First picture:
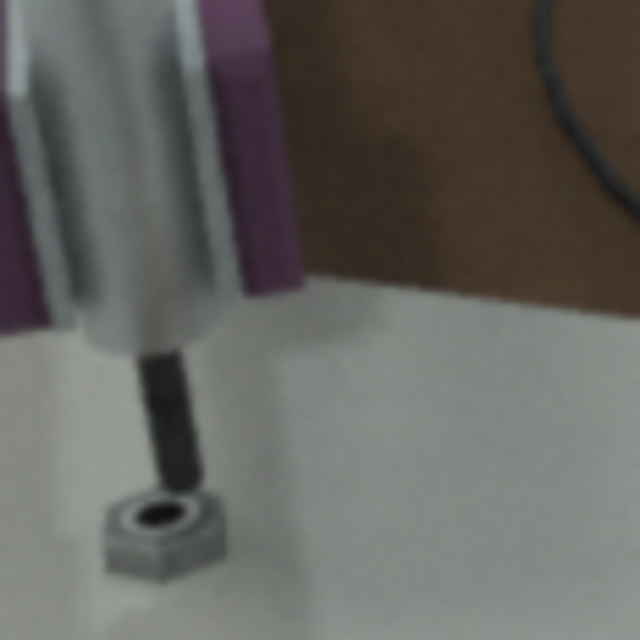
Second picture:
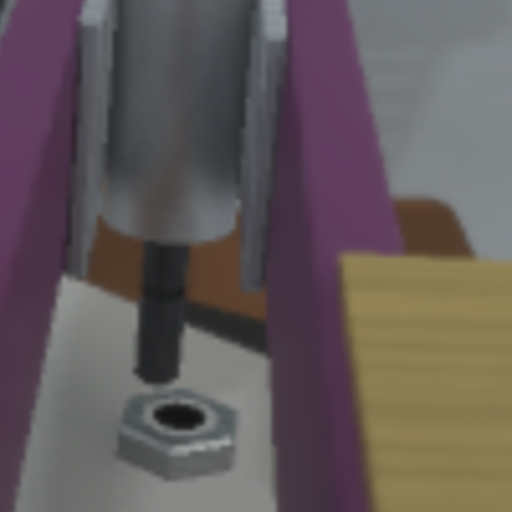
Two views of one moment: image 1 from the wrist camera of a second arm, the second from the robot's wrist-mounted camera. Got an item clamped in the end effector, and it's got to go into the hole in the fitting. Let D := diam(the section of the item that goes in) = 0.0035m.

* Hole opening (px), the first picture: [160, 514]
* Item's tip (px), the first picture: [182, 487]
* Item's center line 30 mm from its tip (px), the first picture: [115, 114]
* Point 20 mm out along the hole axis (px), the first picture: [116, 272]
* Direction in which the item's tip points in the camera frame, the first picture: [0.13, 0.83, 0.54]
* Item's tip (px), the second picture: [156, 378]
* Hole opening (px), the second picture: [179, 416]
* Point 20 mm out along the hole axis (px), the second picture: [198, 188]
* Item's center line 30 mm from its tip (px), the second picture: [184, 16]
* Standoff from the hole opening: 3 mm
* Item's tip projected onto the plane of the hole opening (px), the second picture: [154, 407]
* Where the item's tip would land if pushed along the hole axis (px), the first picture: [188, 518]
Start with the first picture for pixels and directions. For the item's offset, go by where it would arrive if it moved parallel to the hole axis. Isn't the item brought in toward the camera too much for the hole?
Yes
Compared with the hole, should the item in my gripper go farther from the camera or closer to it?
It should go farther from the camera.
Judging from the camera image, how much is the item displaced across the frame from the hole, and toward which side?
2 mm toward the right
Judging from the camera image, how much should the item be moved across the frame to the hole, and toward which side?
2 mm toward the left
